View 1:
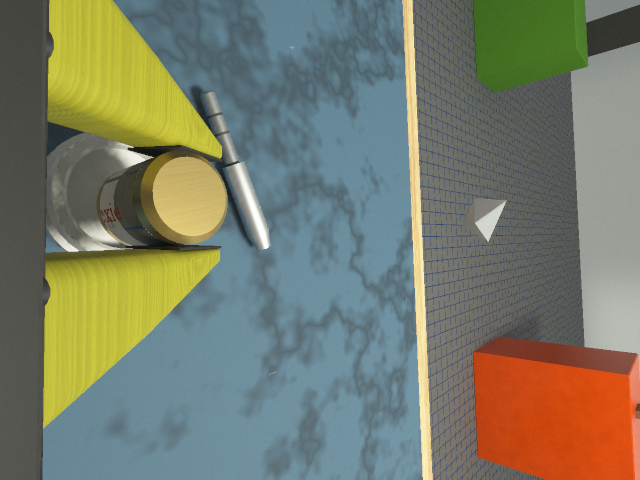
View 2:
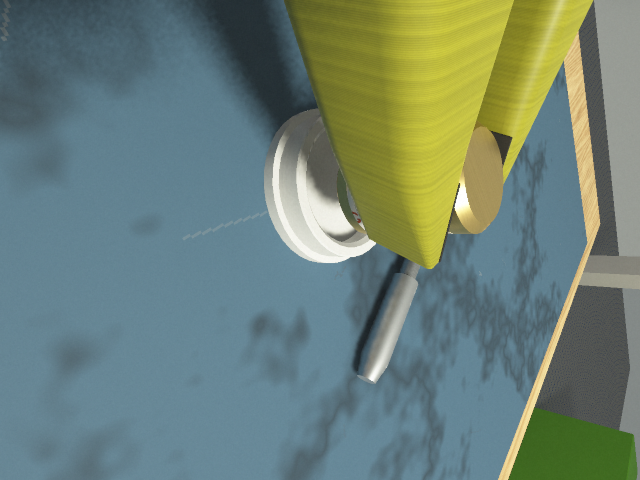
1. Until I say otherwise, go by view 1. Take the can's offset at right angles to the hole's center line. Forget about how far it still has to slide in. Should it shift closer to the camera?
No

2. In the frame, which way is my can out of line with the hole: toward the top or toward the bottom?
bottom

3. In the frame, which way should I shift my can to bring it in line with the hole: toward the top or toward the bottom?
top

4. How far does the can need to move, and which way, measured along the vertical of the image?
4.2 mm toward the top
